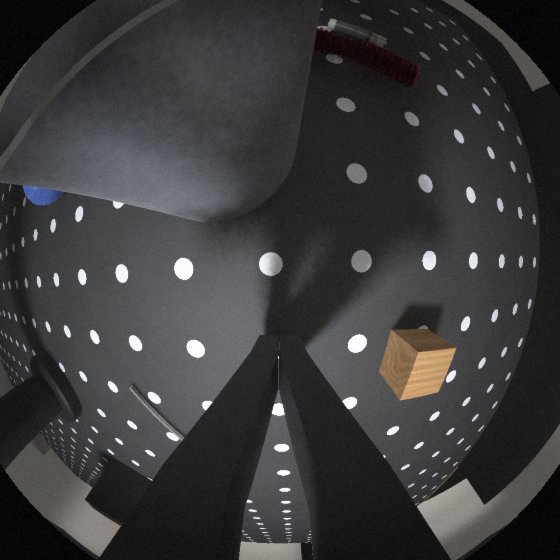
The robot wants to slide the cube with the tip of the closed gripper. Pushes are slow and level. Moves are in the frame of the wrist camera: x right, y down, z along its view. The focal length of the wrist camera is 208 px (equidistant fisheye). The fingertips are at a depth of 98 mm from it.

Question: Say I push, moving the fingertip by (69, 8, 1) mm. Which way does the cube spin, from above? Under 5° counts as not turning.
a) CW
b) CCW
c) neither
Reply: c
